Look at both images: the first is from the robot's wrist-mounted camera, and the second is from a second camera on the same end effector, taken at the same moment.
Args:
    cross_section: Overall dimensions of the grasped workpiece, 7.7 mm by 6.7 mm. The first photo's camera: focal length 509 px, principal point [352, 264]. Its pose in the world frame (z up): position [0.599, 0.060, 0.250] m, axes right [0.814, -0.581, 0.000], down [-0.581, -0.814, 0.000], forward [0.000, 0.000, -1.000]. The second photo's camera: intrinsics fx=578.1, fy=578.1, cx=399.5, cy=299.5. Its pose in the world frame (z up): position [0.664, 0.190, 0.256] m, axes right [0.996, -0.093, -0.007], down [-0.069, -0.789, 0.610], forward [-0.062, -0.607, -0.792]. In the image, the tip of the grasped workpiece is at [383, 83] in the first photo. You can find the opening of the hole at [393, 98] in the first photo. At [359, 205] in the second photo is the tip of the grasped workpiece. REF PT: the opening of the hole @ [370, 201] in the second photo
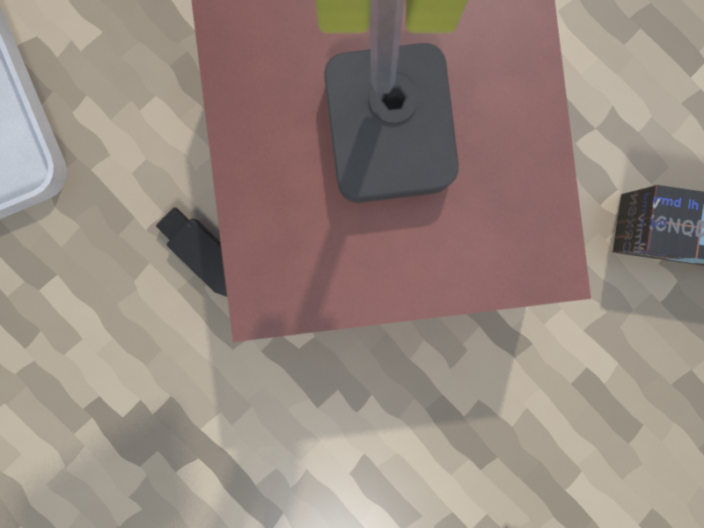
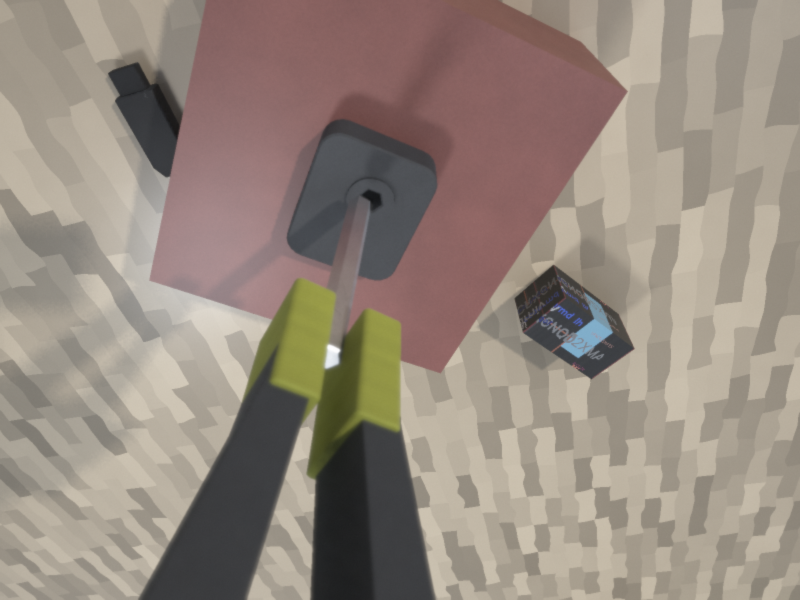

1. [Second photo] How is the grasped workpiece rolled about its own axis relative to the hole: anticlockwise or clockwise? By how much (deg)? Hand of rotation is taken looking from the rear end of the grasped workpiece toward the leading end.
clockwise, 7°
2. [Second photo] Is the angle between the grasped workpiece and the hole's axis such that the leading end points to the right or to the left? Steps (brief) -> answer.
Leading end at [359, 205]
50 mm back along its center line: [339, 296]
If it were straight, that would be at [347, 298]
The difference has a component of 8.7 px to the left
At about 3.91 px/mm, that's 8.7 / 3.91 = 2.2 mm
Its rear end leans asin(2.2 / 50) = 3° that way, so its leading end points to the right
Answer: right
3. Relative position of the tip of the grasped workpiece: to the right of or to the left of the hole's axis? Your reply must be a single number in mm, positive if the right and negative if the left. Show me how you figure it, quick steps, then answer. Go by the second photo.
Leading end at [359, 205], hole at [370, 201]
Gap along the axis ≈ 9.6 mm
Pushed straight in, it lands at [361, 191]
Its miss has a component of 9.8 px to the left
Scale that way ≈ 2.94 px/mm
Offset = 9.8 / 2.94 = 3.3 mm
Answer: -3.3
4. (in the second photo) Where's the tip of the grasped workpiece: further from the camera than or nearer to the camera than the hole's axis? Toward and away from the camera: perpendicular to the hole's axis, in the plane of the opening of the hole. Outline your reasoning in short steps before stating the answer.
The second photo: leading end at [359, 205], hole at [370, 201]
The first photo: leading end at [383, 83], hole at [393, 98]
Let g be the gap along the axis, d the offset away from the second photo's camera, and s the offset to the right in the second photo
s ≈ -3.3 mm
In the second photo it looks 1.8 mm out along the axis: 0.47 g + 0.88 d + 0.02 s = 1.8
In the first photo it looks 3.5 mm out along the axis: 0.32 g - 0.76 d + 0.56 s = 3.5
Solving: g = 9.6 mm, d = -3.0 mm
Answer: nearer
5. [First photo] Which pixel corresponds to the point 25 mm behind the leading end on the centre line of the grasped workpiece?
[384, 51]
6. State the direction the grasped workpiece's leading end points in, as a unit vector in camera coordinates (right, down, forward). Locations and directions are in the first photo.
[0.05, -0.01, 1.00]
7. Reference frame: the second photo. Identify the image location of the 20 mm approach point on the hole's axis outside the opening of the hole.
[367, 231]
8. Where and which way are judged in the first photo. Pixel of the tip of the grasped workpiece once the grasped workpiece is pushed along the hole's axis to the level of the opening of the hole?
[381, 93]
